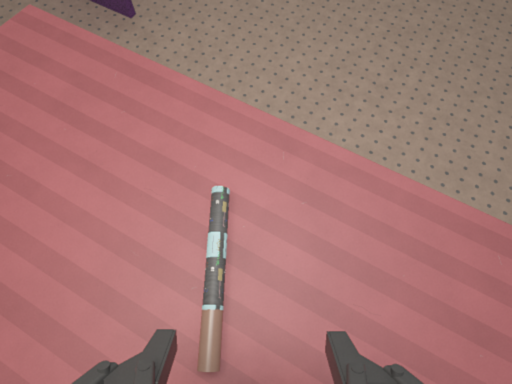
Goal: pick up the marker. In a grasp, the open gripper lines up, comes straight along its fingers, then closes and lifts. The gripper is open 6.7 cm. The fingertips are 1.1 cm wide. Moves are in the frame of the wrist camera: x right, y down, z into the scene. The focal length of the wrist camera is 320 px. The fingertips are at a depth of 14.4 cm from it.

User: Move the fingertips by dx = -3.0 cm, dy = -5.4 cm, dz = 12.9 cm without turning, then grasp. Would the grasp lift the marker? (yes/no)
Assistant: yes
